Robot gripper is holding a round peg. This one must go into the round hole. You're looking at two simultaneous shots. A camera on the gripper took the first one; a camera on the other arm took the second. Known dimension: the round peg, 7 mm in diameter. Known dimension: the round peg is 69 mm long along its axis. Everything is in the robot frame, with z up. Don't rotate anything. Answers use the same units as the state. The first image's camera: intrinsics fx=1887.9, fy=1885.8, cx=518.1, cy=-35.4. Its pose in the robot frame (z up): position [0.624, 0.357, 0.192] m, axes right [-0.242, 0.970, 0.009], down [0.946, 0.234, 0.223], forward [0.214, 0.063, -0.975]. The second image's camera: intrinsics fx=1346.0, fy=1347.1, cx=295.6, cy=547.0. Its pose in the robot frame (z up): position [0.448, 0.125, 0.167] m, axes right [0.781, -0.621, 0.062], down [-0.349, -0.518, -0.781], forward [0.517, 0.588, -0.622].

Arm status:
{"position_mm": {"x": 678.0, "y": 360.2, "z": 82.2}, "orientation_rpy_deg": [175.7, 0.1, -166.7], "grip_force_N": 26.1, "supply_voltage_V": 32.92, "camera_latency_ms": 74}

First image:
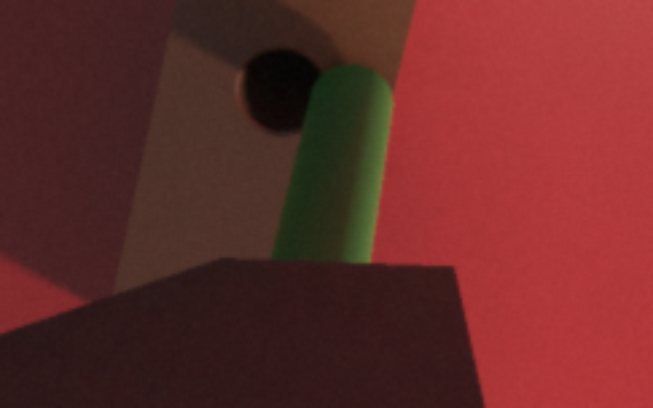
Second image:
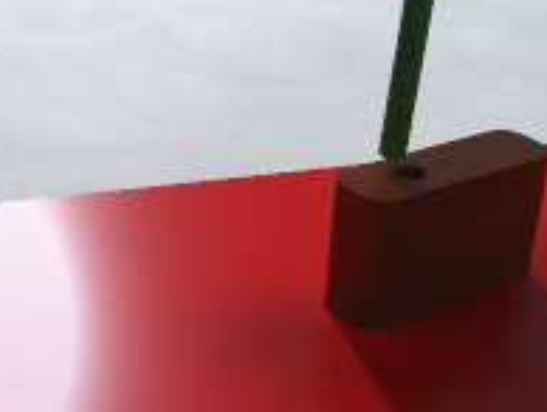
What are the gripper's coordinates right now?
{"x": 678.0, "y": 360.2, "z": 82.2}
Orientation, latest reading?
[175.7, 0.1, -166.7]
